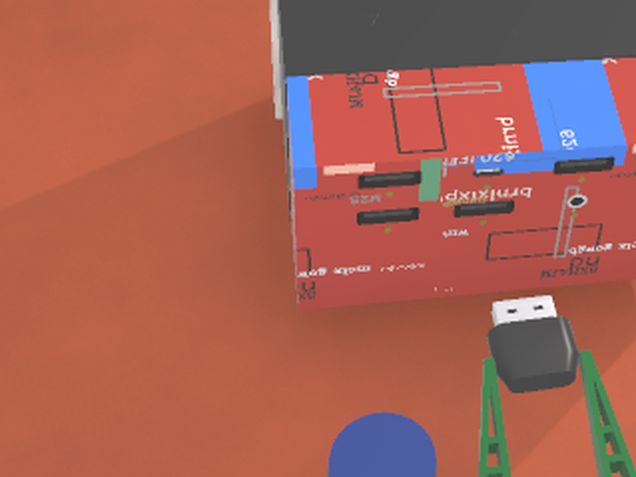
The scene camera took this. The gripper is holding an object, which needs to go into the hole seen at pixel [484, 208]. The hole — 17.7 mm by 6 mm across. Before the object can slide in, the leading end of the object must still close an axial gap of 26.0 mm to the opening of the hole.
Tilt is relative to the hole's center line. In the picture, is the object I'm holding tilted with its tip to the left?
Yes
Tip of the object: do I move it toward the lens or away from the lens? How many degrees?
Toward the lens, 5°
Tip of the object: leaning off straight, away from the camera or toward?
Away
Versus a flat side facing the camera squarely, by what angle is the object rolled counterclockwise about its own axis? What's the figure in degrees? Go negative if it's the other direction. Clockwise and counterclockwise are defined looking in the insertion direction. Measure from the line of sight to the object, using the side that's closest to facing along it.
-13
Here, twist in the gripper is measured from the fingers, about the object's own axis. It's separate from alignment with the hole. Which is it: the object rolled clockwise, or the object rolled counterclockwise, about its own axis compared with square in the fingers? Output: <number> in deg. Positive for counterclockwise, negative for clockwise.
0
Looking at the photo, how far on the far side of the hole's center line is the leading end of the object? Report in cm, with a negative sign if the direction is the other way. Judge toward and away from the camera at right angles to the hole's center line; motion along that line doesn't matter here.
1.30
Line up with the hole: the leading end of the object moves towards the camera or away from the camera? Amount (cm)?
1.30 cm towards
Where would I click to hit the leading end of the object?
[521, 304]
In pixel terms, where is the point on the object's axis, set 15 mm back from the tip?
[532, 345]
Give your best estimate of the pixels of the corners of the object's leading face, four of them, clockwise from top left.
[492, 301], [551, 294], [549, 306], [491, 314]
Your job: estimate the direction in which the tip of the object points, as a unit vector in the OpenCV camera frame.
[-0.23, -0.65, 0.73]
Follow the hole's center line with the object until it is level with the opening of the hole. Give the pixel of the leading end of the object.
[506, 231]
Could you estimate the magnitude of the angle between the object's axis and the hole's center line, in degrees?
5
